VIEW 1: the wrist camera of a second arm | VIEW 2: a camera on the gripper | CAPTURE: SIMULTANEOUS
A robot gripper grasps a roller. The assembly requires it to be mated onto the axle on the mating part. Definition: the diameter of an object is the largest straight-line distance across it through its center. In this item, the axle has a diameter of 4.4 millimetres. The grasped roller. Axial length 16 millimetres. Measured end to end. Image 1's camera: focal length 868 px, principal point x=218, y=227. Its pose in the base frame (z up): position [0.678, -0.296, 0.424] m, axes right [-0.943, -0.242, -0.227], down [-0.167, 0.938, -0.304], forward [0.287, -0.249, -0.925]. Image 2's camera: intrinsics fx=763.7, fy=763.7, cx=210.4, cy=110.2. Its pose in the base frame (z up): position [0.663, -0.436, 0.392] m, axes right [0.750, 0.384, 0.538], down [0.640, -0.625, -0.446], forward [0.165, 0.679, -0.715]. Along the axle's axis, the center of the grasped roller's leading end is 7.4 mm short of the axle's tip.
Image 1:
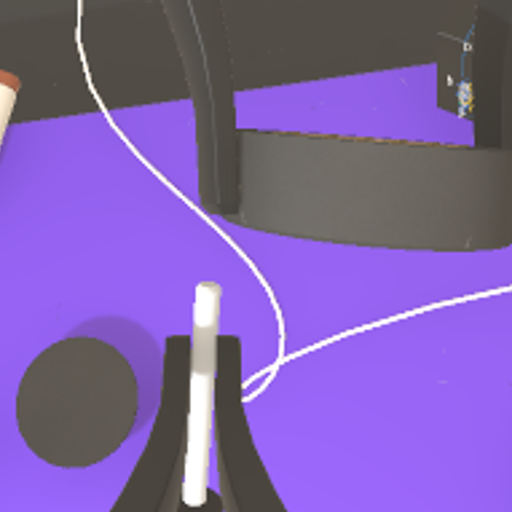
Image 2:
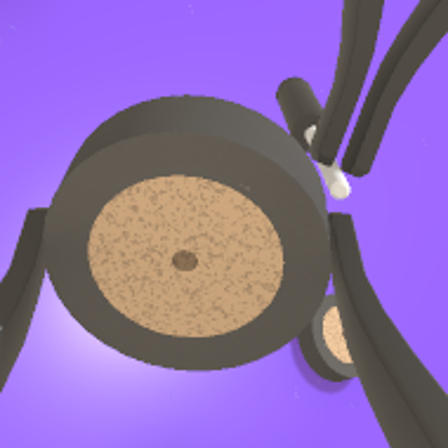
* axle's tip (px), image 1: x=208, y=284
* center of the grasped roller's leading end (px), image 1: x=362, y=226
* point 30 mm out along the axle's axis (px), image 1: x=219, y=114
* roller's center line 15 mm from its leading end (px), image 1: x=370, y=146
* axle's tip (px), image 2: x=340, y=191
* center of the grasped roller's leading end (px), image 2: x=194, y=213
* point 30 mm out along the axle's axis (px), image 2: x=369, y=250
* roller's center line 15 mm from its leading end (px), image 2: x=185, y=257
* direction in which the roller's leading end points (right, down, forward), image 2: [0.09, -0.43, 0.90]
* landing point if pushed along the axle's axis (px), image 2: x=195, y=200
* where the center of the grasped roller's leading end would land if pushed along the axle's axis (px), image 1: x=358, y=263
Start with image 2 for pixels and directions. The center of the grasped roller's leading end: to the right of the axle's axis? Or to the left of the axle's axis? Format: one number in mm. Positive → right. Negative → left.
-31.0
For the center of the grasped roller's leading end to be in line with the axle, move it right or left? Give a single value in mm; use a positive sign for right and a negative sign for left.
31.0
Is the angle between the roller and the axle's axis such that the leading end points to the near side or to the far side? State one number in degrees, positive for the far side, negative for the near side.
-10
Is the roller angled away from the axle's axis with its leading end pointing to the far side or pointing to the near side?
near side
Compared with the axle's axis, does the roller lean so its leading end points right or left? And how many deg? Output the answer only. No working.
right, 7°
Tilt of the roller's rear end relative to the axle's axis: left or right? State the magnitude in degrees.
left, 7°
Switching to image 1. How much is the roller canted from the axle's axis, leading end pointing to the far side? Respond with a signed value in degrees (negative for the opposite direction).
-12
